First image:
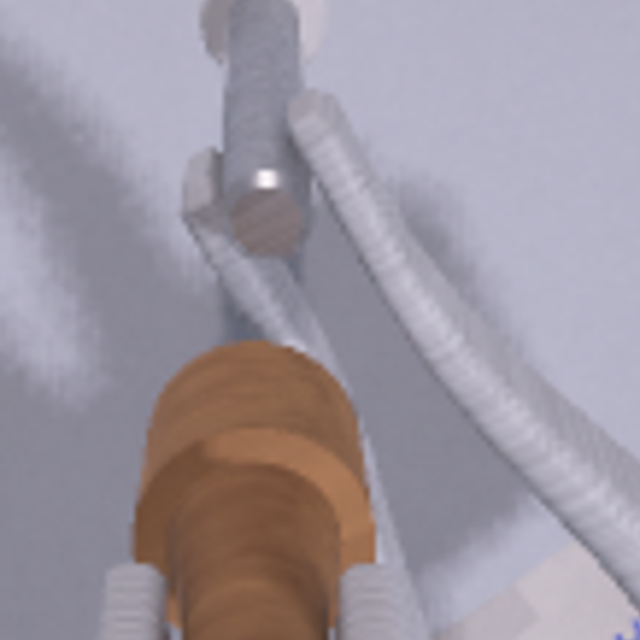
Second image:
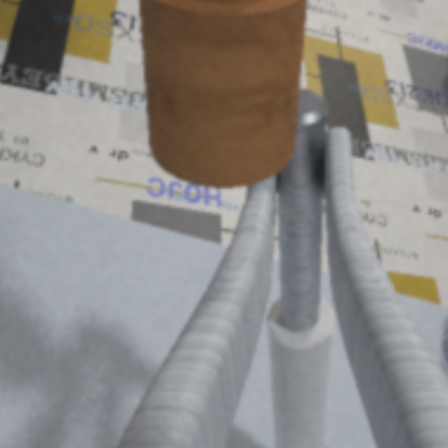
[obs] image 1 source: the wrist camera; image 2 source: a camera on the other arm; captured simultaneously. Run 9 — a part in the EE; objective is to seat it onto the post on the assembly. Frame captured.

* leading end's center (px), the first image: (253, 442)

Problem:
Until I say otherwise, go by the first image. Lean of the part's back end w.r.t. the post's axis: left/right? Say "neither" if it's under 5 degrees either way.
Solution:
neither

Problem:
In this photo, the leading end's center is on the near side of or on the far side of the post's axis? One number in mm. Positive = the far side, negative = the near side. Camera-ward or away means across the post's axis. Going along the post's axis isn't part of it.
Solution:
18.7
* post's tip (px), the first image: (266, 222)
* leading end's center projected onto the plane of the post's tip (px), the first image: (253, 412)

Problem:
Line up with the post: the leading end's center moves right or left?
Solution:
right

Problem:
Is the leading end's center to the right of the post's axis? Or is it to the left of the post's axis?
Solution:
left
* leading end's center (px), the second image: (222, 143)

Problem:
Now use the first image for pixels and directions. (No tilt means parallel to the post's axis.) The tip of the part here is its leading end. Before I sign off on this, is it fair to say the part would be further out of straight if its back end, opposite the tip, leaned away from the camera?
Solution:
No
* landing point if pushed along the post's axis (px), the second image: (226, 173)
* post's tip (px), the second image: (300, 101)
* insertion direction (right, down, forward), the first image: [0.00, -0.57, 0.82]
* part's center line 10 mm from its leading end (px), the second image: (223, 79)

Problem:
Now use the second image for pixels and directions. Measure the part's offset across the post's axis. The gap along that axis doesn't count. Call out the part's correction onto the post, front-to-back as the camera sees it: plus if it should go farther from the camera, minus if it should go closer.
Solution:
+14.8 mm

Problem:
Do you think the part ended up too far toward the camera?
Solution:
Yes

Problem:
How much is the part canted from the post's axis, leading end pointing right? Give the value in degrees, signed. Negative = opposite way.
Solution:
-5

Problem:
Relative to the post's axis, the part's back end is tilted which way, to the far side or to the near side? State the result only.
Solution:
far side
